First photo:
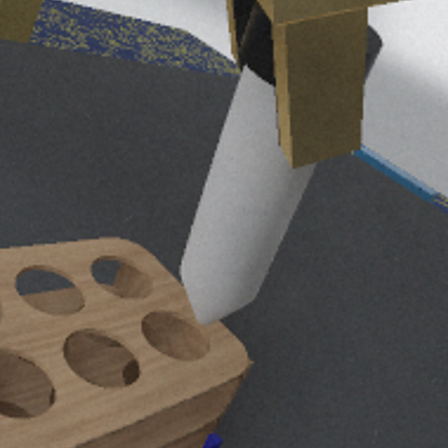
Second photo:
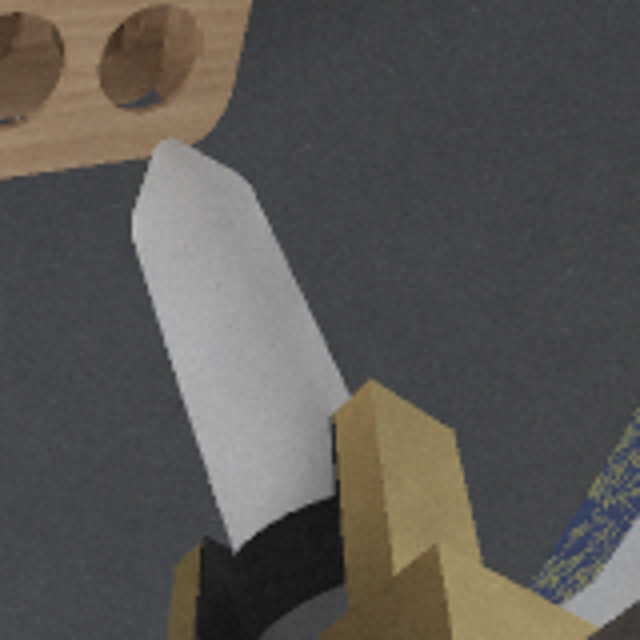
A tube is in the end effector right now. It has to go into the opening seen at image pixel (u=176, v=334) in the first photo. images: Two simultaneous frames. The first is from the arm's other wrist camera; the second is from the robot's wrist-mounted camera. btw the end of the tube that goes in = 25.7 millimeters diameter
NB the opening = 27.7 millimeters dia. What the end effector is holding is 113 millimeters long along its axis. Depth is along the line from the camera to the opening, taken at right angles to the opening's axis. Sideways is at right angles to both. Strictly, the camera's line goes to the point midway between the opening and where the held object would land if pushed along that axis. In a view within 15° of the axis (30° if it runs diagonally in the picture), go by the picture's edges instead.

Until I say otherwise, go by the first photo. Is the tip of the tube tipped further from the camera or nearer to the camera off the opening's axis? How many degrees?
16° further

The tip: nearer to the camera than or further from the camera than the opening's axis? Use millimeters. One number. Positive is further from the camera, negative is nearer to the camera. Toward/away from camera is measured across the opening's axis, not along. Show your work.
The first photo: tip at [205, 317], opening at [176, 334]
The second photo: tip at [168, 150], opening at [152, 59]
Let g be the gap along the axis, d the offset away from the first photo's camera, and s the offset to the right in the first photo
s ≈ 6.9 mm
In the first photo it looks 9.7 mm out along the axis: 0.78 g + 0.63 d - 0.01 s = 9.7
In the second photo it looks 12.7 mm across the axis (down is positive): -0.94 d + 0.34 s = 12.7
Solving: g = 21.4 mm, d = -11.0 mm
So: -11.0

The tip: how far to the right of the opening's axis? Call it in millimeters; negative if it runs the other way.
6.9

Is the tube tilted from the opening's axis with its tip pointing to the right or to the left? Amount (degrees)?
3° right
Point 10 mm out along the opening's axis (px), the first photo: [184, 316]
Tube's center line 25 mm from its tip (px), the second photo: [196, 223]
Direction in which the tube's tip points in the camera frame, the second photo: [-0.31, -0.67, 0.67]
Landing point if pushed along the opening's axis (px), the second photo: [124, 107]
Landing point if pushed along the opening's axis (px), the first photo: [185, 359]
